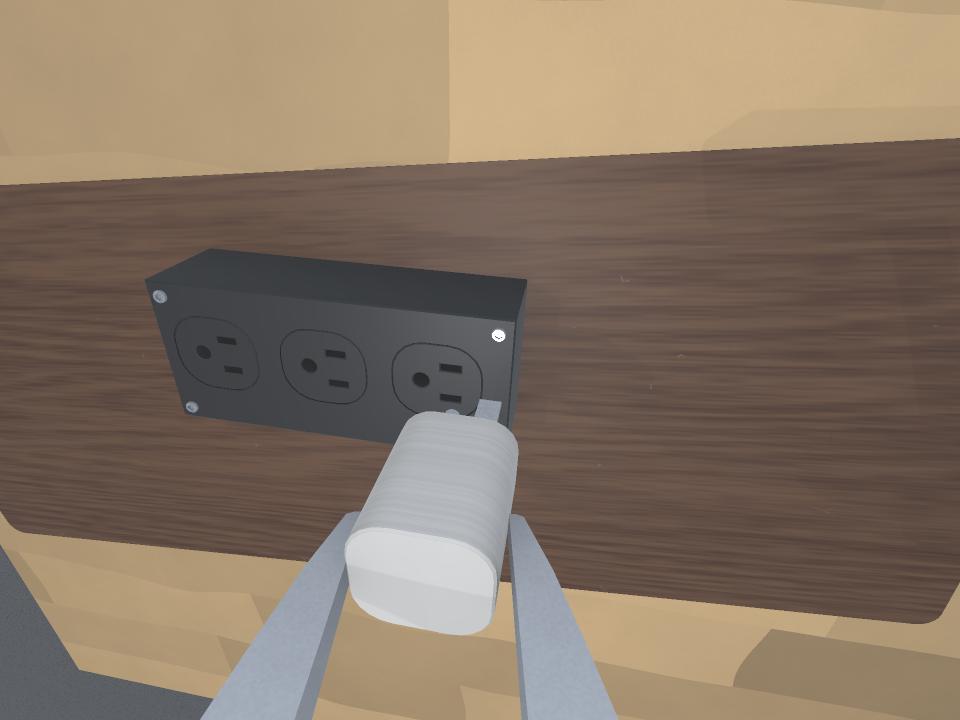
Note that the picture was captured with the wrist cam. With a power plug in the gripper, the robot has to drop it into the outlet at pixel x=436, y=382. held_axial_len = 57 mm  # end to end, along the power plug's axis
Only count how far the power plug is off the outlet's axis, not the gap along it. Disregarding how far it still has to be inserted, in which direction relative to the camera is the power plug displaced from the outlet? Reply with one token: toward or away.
toward
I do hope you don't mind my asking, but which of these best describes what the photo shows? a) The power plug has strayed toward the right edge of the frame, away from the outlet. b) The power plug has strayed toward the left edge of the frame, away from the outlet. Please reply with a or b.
a
